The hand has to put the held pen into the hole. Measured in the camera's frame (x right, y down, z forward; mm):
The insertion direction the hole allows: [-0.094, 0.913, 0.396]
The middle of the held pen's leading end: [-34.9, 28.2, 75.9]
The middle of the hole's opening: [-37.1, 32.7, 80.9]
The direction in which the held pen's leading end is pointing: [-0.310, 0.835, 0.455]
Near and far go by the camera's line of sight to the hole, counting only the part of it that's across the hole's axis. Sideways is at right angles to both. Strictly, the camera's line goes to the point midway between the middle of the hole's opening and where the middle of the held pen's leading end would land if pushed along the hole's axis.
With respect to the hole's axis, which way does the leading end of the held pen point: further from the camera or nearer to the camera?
further
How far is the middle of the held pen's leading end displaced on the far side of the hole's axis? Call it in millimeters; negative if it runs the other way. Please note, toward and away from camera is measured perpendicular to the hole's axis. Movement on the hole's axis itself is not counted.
-3.2
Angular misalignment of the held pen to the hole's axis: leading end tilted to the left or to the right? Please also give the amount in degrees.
left, 9°
